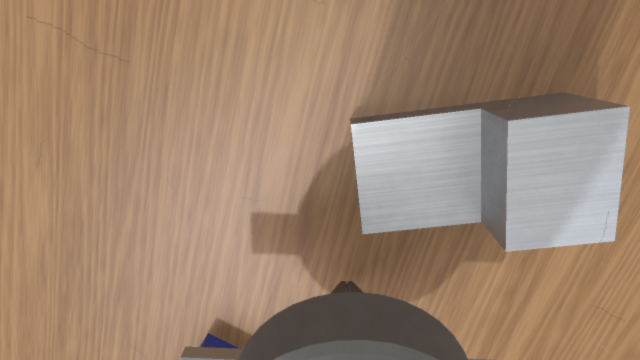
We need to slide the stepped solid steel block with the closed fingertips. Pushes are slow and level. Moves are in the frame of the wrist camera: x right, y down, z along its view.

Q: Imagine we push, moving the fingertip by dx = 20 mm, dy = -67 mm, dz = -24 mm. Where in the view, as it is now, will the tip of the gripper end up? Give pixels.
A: [400, 138]

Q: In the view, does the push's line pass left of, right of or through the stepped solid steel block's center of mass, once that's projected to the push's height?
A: Left of it

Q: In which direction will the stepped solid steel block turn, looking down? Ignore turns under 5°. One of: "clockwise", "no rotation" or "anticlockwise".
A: clockwise

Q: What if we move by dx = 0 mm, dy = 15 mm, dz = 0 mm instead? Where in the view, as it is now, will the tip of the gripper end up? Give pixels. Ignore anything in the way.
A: [346, 323]
